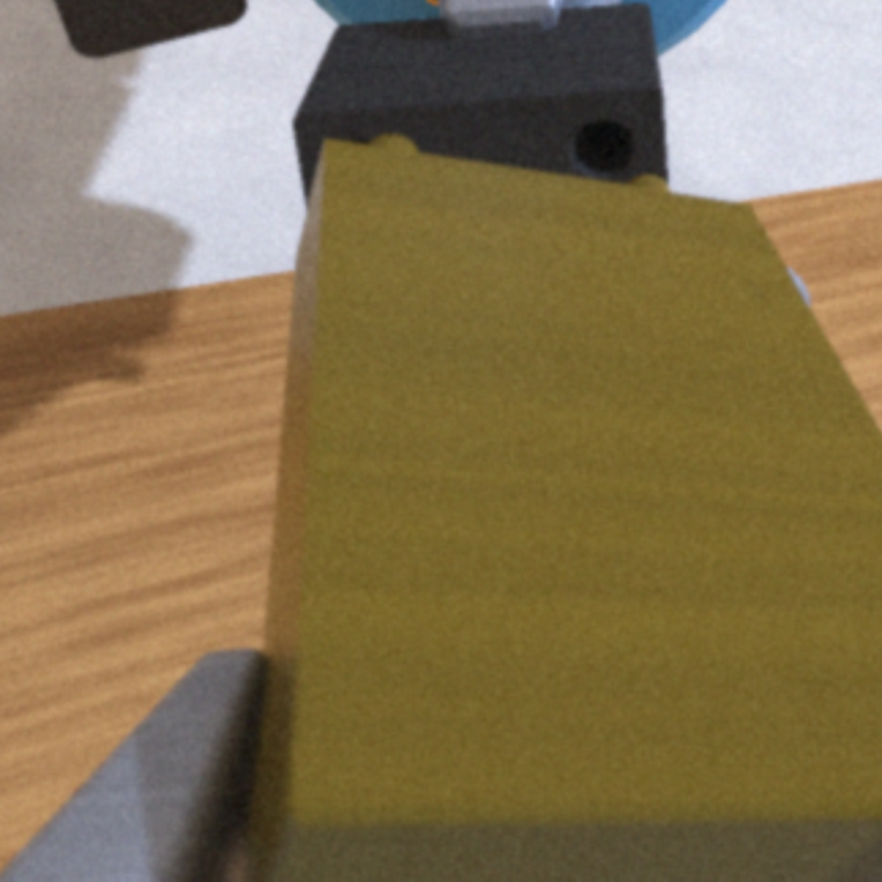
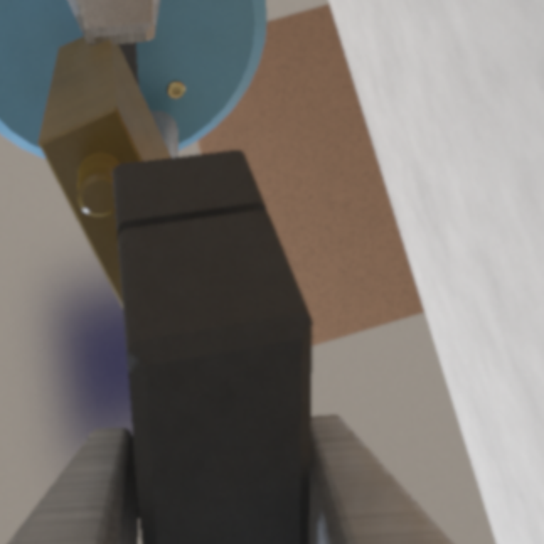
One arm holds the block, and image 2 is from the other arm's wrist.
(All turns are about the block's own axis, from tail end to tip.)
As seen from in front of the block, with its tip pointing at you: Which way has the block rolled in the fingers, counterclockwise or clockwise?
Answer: counterclockwise
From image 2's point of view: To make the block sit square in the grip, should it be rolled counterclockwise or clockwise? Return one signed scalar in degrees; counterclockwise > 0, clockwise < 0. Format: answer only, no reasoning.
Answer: -20
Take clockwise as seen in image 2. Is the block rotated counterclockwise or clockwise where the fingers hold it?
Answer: counterclockwise
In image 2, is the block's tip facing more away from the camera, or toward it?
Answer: toward
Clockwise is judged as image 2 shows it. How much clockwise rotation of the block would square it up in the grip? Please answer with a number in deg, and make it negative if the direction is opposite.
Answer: 20
